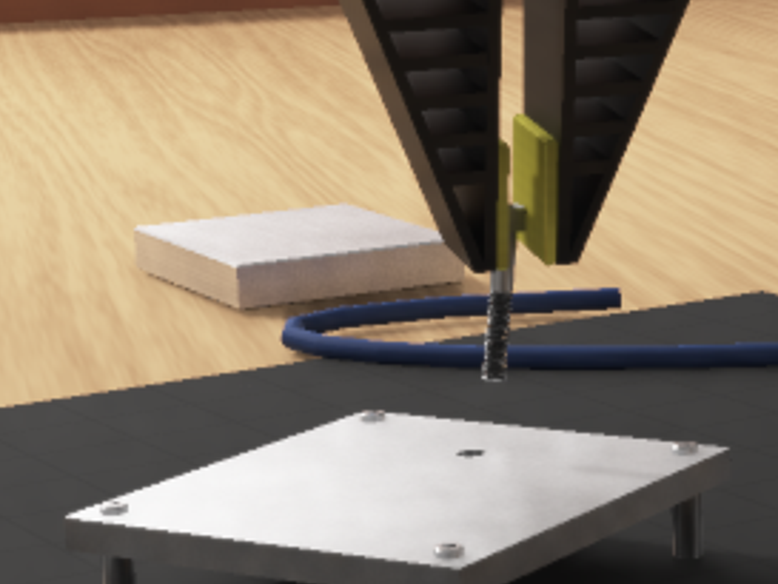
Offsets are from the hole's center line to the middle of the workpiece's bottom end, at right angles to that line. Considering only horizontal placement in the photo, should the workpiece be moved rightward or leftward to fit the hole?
It should be moved leftward.

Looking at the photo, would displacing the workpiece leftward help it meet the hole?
Yes

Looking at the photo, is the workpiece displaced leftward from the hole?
No

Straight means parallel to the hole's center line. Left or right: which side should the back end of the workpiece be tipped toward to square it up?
Left

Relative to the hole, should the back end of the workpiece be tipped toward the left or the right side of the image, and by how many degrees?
Toward the left side, 7 degrees

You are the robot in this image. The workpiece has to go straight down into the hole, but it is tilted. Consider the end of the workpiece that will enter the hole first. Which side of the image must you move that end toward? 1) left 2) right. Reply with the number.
2

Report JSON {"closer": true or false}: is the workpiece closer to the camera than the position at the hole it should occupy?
{"closer": true}
